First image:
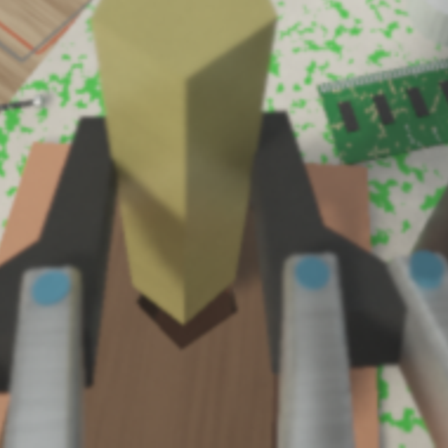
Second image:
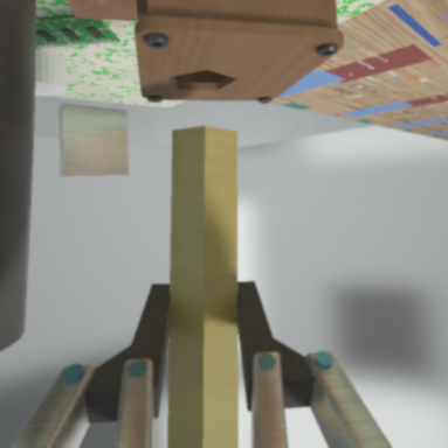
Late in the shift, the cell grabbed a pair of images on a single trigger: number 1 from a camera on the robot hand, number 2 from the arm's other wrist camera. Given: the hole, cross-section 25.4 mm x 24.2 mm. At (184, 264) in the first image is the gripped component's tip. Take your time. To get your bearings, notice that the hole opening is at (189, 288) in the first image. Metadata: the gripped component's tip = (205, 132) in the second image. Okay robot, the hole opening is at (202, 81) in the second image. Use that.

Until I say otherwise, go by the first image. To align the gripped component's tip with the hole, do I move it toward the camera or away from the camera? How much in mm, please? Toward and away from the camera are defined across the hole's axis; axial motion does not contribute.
Away, 0.8 mm
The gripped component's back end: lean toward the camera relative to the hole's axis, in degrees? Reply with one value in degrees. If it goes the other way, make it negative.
+3
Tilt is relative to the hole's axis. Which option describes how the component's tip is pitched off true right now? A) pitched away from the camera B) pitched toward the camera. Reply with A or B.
A
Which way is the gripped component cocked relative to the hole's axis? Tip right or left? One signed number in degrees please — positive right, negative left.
-3
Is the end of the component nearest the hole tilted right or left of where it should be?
left
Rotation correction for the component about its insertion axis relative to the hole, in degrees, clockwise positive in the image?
+8
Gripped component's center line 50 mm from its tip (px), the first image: (184, 174)
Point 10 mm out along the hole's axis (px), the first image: (187, 274)
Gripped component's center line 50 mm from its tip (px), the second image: (204, 273)
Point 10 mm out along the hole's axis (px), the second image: (203, 108)
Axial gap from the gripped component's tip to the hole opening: 19.1 mm
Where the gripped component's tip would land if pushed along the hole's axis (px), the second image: (202, 81)
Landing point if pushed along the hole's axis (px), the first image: (188, 292)
